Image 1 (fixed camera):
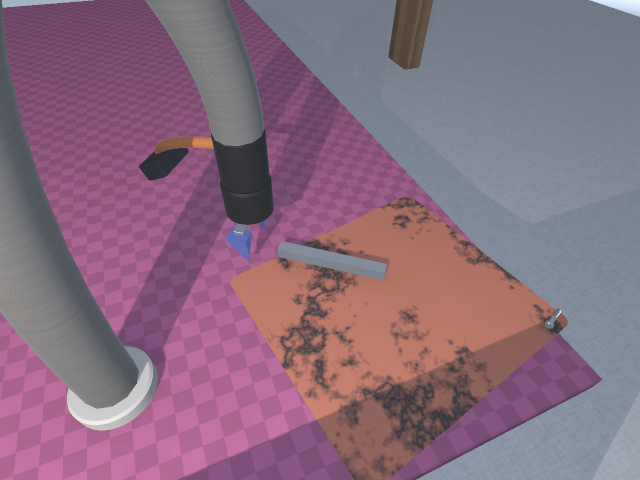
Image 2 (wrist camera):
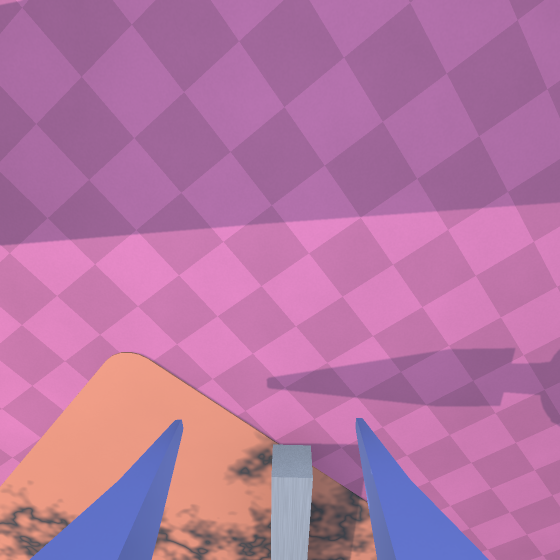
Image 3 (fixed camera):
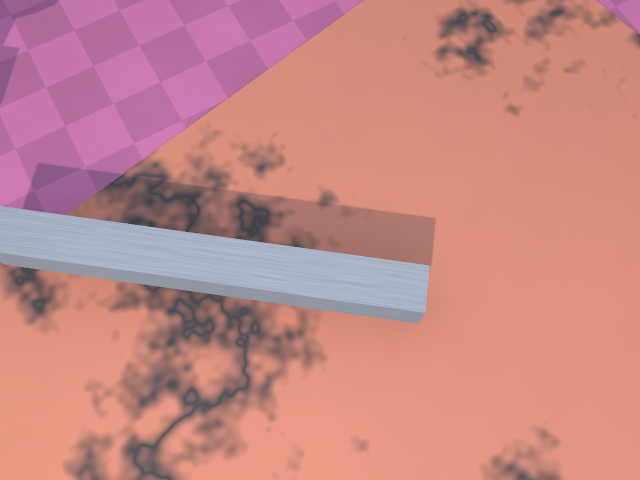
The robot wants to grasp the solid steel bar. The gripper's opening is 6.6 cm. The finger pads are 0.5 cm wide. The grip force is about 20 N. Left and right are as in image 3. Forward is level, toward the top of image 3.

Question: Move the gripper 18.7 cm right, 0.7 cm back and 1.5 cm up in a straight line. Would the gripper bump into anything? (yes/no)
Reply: no
